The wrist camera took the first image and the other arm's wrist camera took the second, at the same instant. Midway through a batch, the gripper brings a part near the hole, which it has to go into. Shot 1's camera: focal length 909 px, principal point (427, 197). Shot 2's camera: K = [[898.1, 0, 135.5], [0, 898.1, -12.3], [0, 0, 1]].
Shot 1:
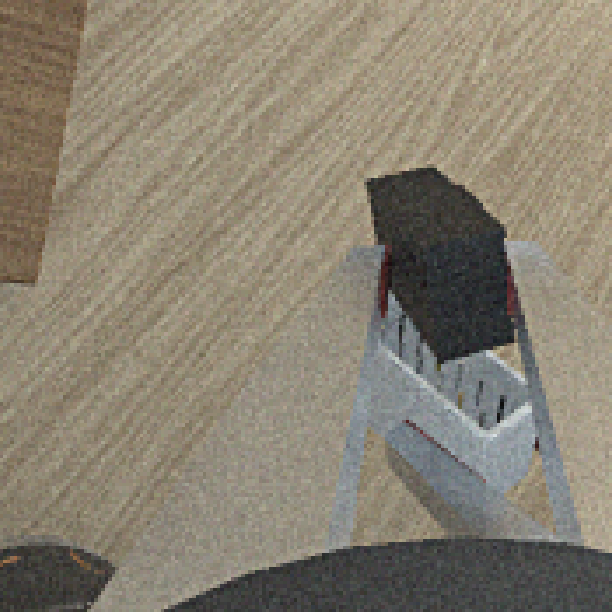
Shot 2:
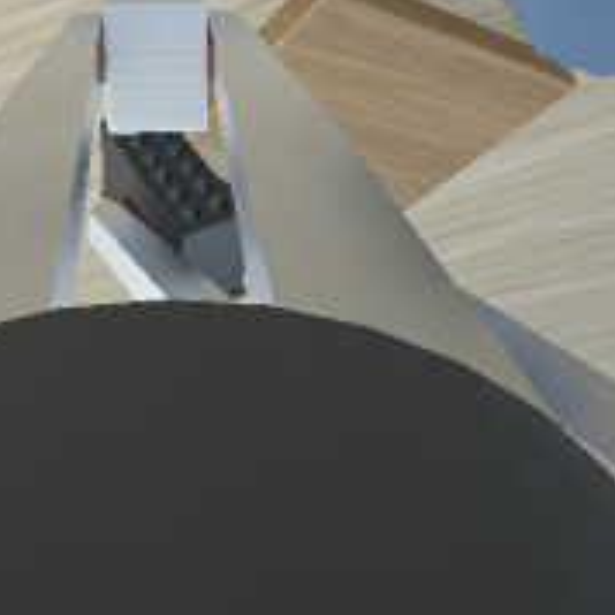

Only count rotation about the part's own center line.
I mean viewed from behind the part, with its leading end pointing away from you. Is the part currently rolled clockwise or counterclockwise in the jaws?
counterclockwise

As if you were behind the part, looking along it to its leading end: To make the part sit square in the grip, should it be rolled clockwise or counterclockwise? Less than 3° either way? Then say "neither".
clockwise
